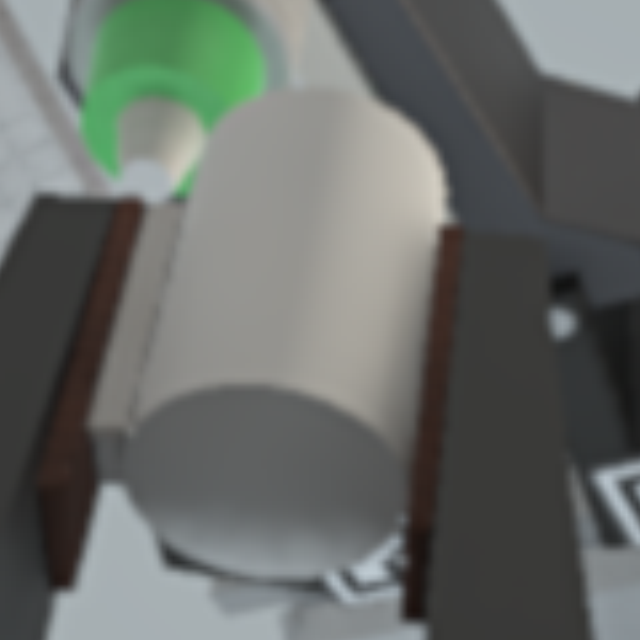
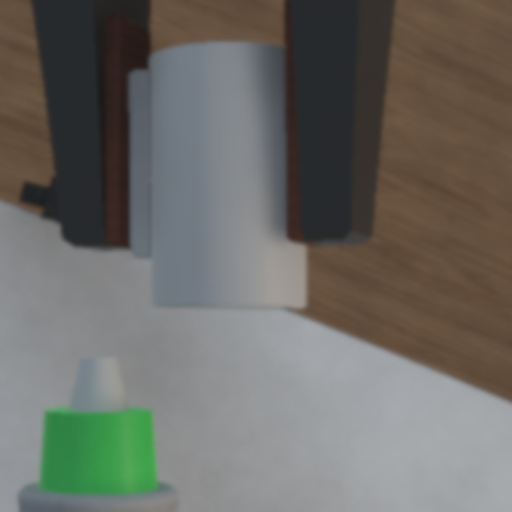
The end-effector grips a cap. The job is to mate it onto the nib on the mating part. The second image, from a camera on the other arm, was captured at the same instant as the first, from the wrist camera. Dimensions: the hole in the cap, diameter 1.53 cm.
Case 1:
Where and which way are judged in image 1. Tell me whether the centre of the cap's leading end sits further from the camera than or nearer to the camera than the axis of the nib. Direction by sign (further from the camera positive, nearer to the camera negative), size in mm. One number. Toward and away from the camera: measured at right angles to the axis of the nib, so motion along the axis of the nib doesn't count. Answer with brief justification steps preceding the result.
Image 1: leading end at (321, 185), nib at (147, 181)
Image 2: leading end at (228, 307), nib at (98, 357)
Let g be the gap along the axis, d the offset away from image 1's camera, and s the offset to the right in image 1
s ≈ 12.9 mm
In image 1 it looks -3.3 mm out along the axis: 0.65 g + 0.76 d - 0.05 s = -3.3
In image 2 it looks 6.0 mm out along the axis: 1.0 g - 0.02 d - 0.01 s = 6.0
Solving: g = 6.0 mm, d = -8.6 mm
Answer: -8.6
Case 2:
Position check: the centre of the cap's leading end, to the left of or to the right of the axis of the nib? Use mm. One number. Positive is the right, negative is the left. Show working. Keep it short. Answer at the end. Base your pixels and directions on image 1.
Leading end at (321, 185), nib at (147, 181)
Gap along the axis ≈ 6.0 mm
Pushed straight on, it lands at (329, 135)
Its miss has a component of 167.9 px to the right
Scale that way ≈ 13.03 px/mm
Offset = 167.9 / 13.03 = 12.9 mm
Answer: 12.9
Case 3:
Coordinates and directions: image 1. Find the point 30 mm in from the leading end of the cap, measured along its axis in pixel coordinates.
(264, 483)
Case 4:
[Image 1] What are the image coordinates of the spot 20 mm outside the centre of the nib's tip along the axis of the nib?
(98, 358)
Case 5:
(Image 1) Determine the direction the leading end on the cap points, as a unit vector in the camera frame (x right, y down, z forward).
[0.08, -0.70, 0.71]
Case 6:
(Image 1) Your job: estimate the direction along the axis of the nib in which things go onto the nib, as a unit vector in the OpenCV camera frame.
[0.08, -0.70, 0.71]
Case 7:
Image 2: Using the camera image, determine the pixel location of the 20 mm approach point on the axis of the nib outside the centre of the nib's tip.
(98, 190)
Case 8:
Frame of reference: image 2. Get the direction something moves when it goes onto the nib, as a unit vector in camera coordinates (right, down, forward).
[0.00, 1.00, 0.09]
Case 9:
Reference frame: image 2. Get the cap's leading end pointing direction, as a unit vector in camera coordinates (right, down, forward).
[0.01, 1.00, 0.09]
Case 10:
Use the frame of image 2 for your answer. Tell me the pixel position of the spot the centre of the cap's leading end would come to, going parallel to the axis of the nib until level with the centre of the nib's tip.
(228, 358)
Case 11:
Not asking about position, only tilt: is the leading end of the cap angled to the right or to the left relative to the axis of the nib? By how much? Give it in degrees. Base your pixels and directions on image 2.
0 degrees
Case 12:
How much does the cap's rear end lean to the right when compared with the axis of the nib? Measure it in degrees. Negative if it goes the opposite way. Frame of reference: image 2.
0
